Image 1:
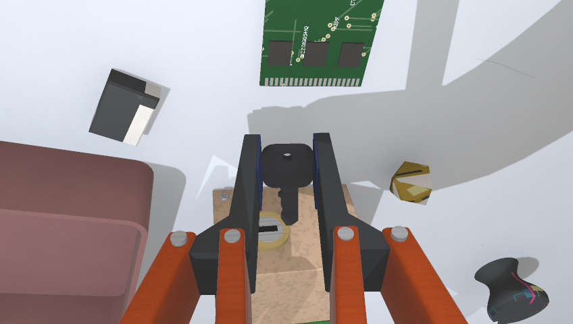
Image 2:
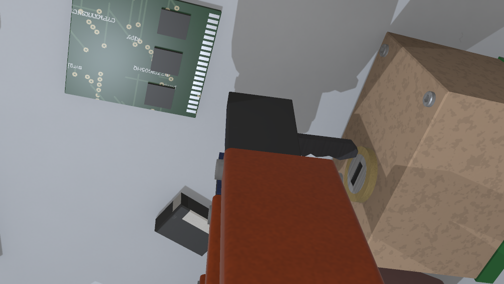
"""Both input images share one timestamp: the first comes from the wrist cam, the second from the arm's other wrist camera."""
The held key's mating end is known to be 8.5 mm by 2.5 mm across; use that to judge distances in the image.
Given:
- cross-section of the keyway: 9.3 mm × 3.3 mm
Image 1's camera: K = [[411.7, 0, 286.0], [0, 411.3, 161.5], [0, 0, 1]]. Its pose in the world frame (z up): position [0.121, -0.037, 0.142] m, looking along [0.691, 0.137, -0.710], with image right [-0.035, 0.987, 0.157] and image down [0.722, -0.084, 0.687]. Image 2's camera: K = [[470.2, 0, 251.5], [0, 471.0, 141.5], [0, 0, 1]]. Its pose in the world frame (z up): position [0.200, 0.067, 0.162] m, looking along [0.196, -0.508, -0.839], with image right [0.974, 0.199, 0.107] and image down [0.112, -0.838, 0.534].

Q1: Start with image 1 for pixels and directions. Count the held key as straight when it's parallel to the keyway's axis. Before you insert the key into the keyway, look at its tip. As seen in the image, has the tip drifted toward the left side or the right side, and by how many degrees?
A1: The right side, 6.9 degrees

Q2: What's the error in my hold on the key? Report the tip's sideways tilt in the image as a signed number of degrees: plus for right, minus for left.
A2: 6.9°

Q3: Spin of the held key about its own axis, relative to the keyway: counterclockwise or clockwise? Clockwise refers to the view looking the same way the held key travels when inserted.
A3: clockwise

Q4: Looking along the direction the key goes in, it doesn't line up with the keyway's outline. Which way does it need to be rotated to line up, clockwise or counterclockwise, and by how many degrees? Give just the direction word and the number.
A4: counterclockwise 8.5

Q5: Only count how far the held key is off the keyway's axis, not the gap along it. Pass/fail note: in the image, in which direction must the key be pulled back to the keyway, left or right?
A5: Left

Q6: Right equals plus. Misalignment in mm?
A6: 9.2 mm

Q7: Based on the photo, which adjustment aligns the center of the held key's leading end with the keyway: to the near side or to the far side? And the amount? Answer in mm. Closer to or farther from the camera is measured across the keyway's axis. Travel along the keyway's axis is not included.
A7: near side, 1.6 mm

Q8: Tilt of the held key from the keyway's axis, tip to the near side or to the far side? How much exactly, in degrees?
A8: near side, 2.6 degrees

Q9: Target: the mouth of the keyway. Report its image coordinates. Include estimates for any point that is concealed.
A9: (267, 228)

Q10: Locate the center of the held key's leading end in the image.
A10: (288, 223)

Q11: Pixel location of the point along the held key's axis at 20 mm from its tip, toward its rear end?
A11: (288, 191)

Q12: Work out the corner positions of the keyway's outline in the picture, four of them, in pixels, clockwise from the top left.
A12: (256, 226), (276, 225), (278, 231), (257, 232)

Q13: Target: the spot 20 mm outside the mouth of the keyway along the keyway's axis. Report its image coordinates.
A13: (270, 199)

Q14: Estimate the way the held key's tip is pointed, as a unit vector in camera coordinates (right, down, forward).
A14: [0.02, 0.77, 0.64]

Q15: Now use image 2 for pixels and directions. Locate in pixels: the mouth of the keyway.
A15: (356, 173)

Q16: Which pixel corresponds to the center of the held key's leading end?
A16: (356, 152)

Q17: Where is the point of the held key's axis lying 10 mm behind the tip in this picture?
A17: (328, 148)

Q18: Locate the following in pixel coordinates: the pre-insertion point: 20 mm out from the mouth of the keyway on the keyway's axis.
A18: (305, 165)

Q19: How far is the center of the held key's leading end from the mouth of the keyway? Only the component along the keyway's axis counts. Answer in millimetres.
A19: 4.1 mm

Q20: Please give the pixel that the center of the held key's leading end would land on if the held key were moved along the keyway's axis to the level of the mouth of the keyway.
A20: (366, 154)

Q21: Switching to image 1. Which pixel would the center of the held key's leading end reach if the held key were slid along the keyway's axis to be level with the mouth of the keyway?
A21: (287, 228)
